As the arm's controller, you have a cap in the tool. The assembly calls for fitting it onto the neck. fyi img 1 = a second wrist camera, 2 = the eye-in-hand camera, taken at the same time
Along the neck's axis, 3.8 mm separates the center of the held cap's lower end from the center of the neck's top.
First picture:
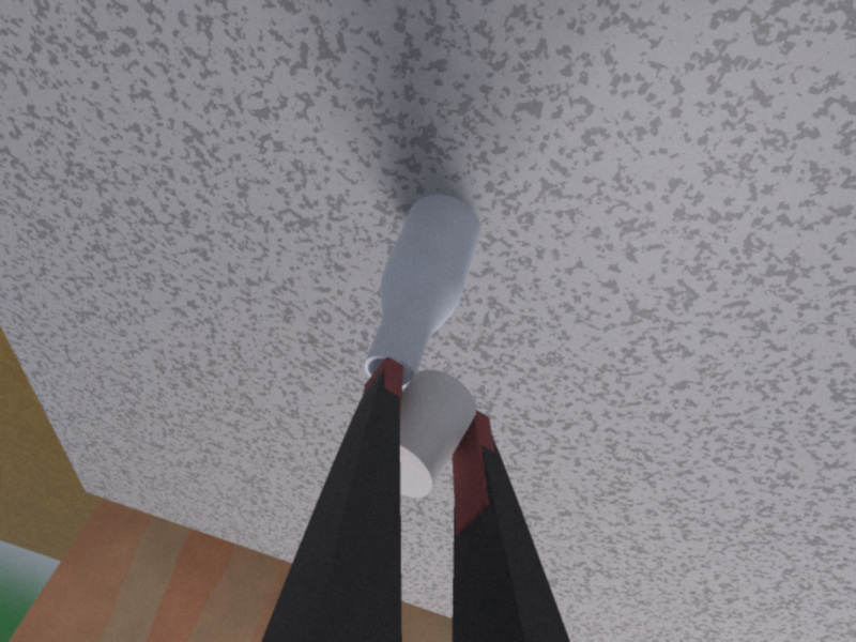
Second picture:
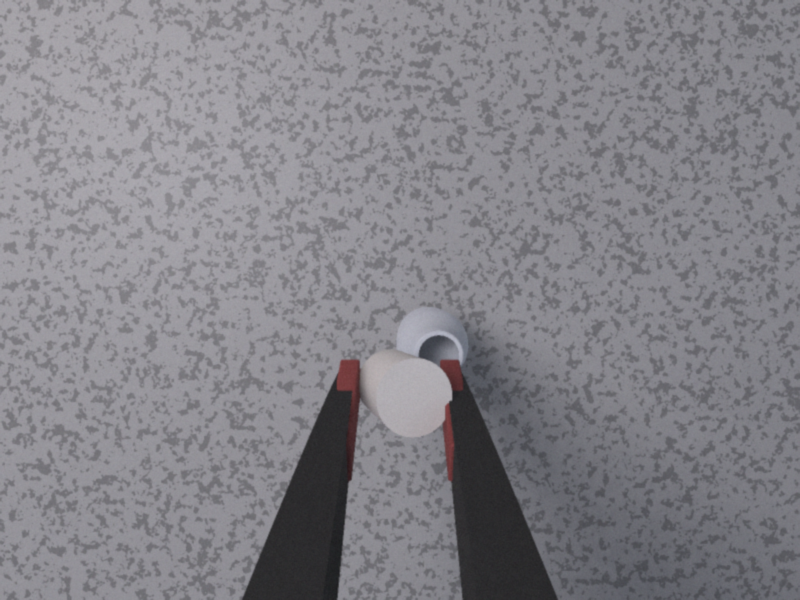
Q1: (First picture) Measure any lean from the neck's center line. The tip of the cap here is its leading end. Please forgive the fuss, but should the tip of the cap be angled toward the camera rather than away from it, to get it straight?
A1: Yes

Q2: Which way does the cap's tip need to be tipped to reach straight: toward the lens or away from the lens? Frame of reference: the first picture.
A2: Toward the lens, by 5°.

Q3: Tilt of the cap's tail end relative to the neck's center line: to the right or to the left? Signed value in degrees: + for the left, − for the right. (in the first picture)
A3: +14

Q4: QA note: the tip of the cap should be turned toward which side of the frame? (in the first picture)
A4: Left
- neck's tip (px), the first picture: [389, 372]
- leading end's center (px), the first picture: [443, 397]
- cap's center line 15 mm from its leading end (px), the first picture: [420, 432]
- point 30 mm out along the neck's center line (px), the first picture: [357, 457]
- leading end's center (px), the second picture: [390, 383]
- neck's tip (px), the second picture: [438, 355]
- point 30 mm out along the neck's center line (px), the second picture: [446, 367]
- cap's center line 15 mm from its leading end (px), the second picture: [402, 390]
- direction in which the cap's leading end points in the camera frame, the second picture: [-0.25, 0.00, 0.97]
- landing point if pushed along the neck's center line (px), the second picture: [390, 381]
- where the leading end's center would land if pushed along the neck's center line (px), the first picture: [446, 387]
